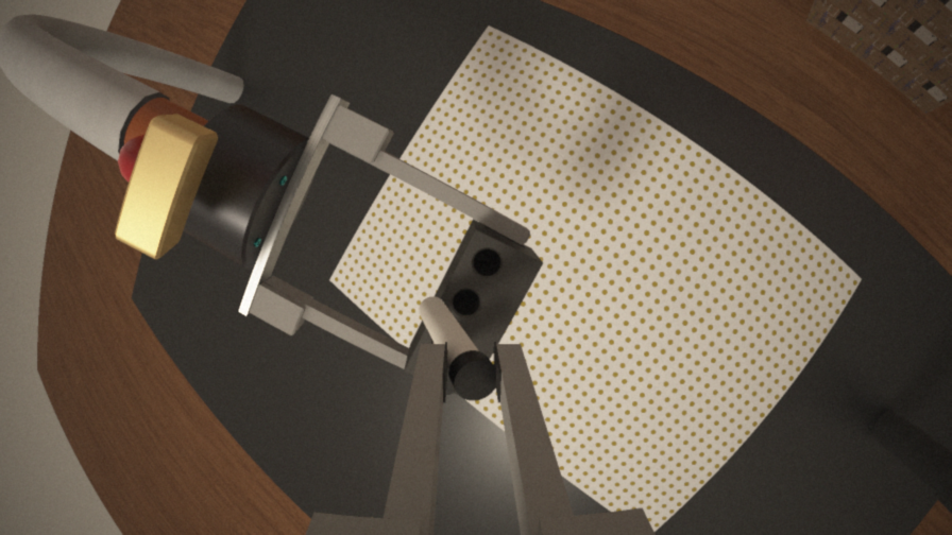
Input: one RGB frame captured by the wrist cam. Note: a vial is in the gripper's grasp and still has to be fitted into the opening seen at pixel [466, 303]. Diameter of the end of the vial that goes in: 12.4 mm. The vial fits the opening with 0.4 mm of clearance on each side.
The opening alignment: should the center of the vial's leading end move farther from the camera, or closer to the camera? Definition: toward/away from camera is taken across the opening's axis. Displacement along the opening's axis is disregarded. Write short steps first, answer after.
Leading end at x=431, y=308, opening at x=466, y=303
Gap along the axis ≈ 5.8 mm
Pushed straight in, it lands at x=432, y=304
Its miss has a component of 3.0 px farther from the camera
Scale that way ≈ 1.99 px/mm
Offset = 3.0 / 1.99 = 1.5 mm
Final answer: Closer
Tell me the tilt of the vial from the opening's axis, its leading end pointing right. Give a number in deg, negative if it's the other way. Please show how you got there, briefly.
Leading end at x=431, y=308
50 mm back along its center line: x=459, y=353
If it were straight, that would be at x=424, y=354
The difference has a component of 35.3 px right
At about 2.78 px/mm, that's 35.3 / 2.78 = 12.7 mm
Its back end leans asin(12.7 / 50) = 15° that way, so its leading end points left
Final answer: -15
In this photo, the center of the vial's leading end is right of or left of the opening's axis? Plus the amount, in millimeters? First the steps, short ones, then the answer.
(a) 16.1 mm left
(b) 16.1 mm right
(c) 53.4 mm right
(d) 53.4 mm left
Leading end at x=431, y=308, opening at x=466, y=303
Gap along the axis ≈ 5.8 mm
Pushed straight in, it lands at x=432, y=304
Its miss has a component of 33.9 px left
Scale that way ≈ 2.1 px/mm
Offset = 33.9 / 2.1 = 16.1 mm
Final answer: a
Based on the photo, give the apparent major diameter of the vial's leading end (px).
24 px
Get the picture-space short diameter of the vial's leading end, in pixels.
22 px
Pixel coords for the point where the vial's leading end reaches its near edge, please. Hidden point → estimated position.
x=432, y=297
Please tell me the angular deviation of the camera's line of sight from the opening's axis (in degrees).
19°
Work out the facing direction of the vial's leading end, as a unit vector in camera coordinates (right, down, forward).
[-0.29, -0.24, 0.92]
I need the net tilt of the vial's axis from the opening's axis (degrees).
15°
